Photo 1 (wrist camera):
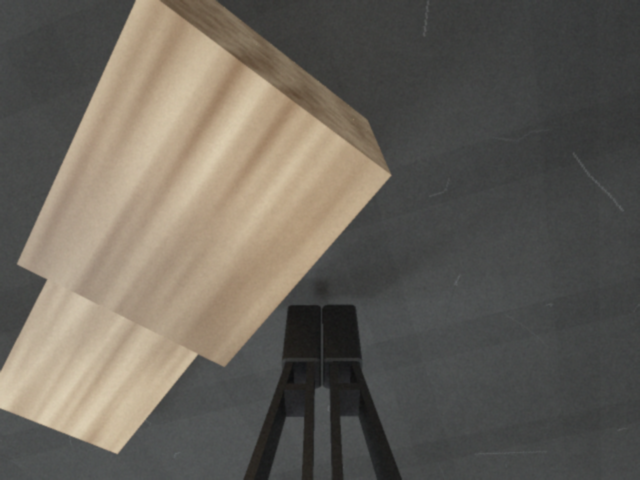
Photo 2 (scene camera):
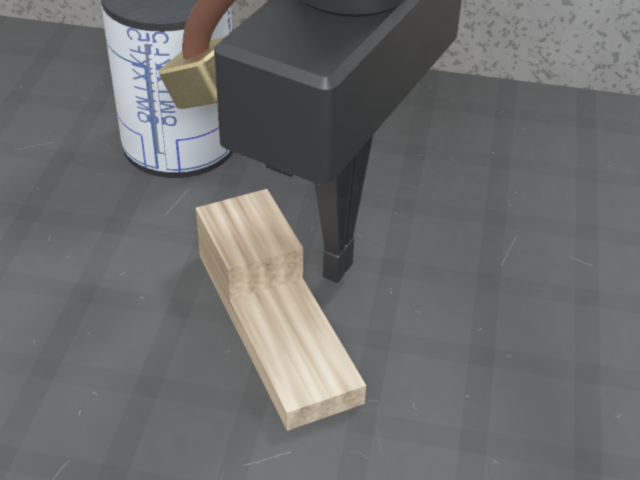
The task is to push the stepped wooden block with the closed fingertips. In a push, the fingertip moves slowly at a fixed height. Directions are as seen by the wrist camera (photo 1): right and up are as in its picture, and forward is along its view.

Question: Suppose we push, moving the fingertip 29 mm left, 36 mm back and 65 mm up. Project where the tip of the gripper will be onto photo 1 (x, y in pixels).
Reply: (173, 13)

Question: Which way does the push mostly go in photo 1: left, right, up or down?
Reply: up

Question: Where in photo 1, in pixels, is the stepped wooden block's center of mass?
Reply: (170, 252)

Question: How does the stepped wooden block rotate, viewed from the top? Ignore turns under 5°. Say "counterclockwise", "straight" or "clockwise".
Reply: counterclockwise

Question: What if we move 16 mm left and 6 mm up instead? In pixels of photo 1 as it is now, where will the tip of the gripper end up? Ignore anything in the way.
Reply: (264, 297)

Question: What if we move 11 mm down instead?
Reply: (321, 356)

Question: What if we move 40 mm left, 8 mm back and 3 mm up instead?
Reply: (167, 311)

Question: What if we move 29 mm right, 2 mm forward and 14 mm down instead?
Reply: (424, 365)

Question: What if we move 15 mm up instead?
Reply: (321, 265)
